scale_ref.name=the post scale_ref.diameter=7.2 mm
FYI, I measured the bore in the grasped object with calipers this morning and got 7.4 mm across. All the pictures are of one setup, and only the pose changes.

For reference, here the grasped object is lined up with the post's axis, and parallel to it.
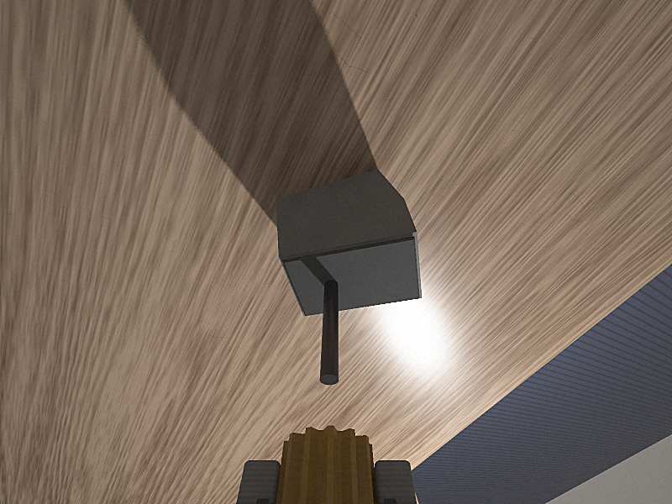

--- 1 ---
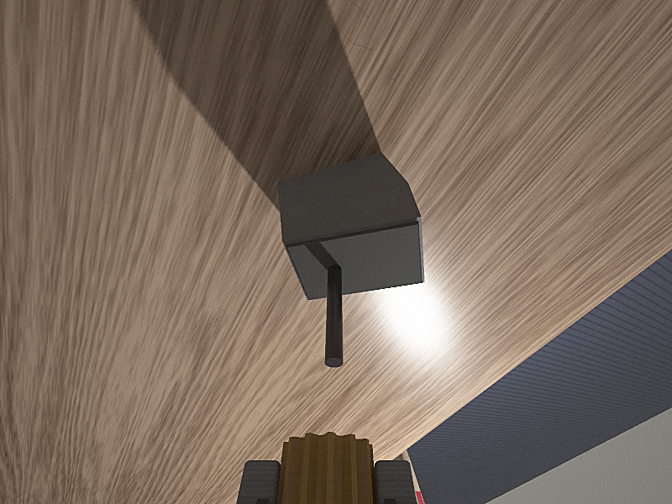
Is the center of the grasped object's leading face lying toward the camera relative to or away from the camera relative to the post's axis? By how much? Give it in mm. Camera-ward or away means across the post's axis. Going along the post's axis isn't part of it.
Away, 0.7 mm
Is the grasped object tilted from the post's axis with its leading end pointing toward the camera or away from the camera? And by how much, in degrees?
Toward, 4°
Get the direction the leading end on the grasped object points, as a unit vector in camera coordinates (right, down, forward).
[0.00, -0.70, 0.71]
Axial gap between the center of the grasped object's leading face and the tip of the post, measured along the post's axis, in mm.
28.1 mm

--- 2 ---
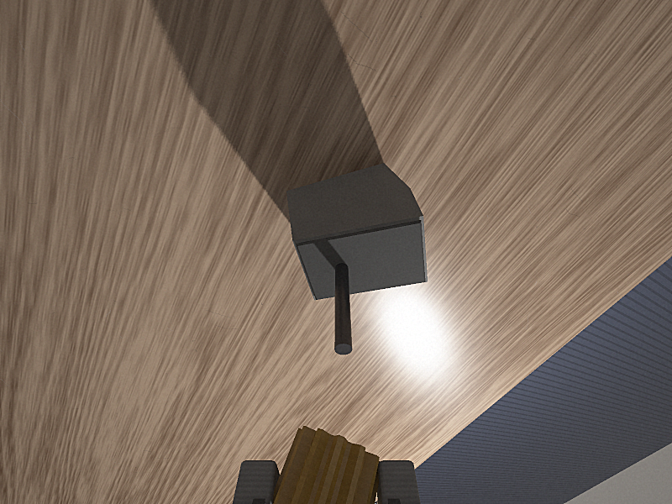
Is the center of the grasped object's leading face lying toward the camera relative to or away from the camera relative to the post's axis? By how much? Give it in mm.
Away, 2.3 mm
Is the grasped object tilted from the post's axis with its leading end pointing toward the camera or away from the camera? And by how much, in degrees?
Toward, 10°
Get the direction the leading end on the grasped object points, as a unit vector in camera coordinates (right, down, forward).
[0.33, -0.68, 0.65]
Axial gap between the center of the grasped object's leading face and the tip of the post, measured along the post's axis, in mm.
34.7 mm
